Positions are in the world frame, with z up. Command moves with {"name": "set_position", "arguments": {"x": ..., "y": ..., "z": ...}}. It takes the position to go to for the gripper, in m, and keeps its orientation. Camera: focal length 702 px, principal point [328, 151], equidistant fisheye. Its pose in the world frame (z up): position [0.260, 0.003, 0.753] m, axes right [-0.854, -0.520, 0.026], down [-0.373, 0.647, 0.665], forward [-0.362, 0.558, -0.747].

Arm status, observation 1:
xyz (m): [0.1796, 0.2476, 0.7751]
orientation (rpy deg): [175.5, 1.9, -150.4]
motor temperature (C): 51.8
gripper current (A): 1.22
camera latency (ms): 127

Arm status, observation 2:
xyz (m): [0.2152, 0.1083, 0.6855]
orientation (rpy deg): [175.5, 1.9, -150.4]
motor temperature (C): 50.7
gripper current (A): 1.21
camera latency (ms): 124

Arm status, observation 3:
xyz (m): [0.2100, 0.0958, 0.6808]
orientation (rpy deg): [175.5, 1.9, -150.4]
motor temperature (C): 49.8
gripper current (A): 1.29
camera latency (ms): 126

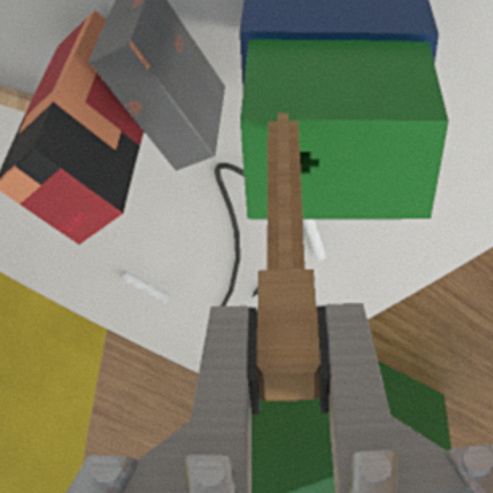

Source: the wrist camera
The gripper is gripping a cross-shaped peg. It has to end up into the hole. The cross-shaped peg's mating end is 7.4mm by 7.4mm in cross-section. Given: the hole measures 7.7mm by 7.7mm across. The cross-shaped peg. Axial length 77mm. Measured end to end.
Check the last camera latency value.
126 ms

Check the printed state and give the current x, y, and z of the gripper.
[0.2100, 0.0958, 0.6808]

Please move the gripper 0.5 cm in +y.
{"name": "set_position", "arguments": {"x": 0.2100, "y": 0.1008, "z": 0.6808}}

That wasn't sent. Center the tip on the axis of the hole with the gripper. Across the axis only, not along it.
{"name": "set_position", "arguments": {"x": 0.1979, "y": 0.1061, "z": 0.6808}}

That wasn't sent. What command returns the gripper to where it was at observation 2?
{"name": "set_position", "arguments": {"x": 0.2152, "y": 0.1083, "z": 0.6855}}
